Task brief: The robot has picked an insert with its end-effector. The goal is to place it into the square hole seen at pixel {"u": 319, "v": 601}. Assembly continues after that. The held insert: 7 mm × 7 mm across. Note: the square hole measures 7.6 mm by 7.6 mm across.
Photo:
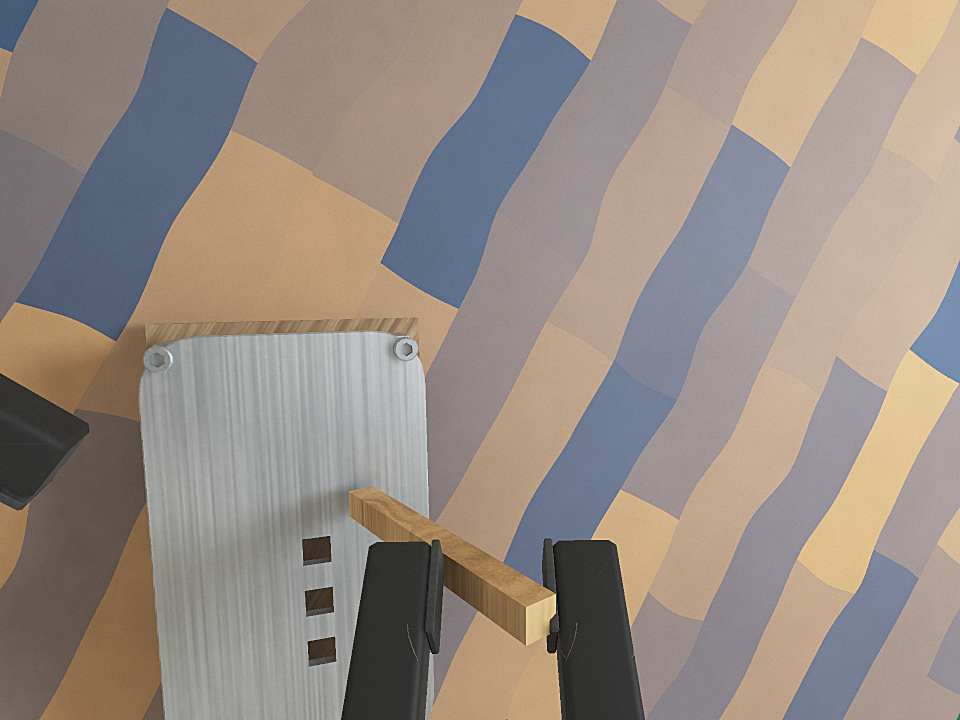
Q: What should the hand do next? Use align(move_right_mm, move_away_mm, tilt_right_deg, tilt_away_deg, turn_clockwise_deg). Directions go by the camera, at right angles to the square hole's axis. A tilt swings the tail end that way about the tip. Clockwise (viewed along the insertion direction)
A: align(-14.4, 28.6, -20, -2, 0)
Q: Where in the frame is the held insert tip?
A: (361, 501)
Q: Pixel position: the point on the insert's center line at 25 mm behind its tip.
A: (405, 530)
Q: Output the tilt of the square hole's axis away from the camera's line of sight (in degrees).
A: 27
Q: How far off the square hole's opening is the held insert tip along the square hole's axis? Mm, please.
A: 5.2 mm
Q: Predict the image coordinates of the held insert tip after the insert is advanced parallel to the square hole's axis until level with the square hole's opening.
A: (359, 495)
